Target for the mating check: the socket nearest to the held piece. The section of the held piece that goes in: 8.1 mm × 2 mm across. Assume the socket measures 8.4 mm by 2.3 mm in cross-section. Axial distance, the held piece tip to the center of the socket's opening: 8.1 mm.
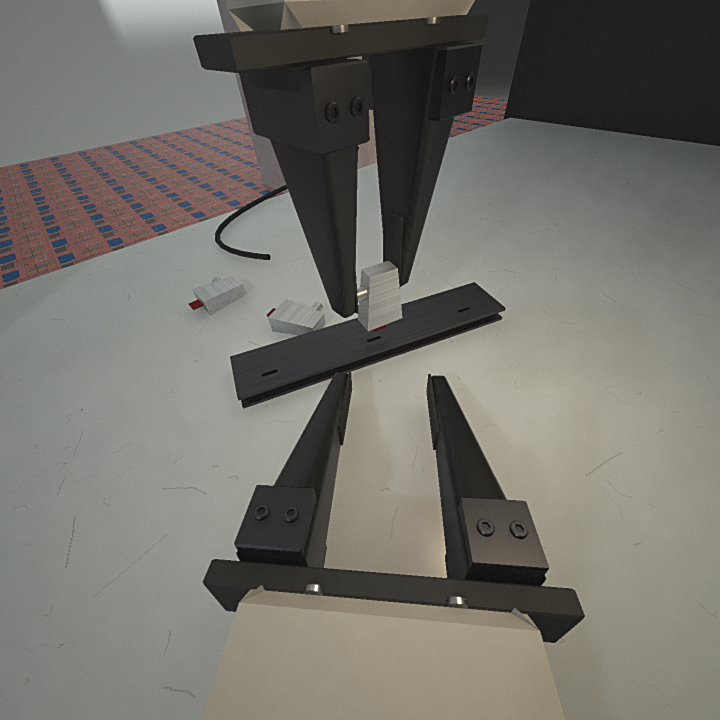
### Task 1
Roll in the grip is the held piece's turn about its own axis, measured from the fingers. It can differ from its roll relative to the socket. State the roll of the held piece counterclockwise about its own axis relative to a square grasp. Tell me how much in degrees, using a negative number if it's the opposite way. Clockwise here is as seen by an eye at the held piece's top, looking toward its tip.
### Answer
-13

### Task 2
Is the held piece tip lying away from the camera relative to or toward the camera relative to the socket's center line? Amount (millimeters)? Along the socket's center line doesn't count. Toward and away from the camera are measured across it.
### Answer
Toward, 0.4 mm

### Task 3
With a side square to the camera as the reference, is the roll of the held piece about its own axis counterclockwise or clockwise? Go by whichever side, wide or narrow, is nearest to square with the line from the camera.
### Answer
Counterclockwise

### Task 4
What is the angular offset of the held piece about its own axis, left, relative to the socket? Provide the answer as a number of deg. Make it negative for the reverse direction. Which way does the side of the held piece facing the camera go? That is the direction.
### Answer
-5

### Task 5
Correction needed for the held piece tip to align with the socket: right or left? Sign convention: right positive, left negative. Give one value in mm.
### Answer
-3.4
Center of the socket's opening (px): (374, 339)
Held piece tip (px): (379, 328)
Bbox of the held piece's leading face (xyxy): [373, 325, 386, 331]
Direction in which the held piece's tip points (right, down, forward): [0.05, 0.68, 0.74]
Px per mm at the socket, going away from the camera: 1.2
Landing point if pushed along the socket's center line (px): (380, 339)
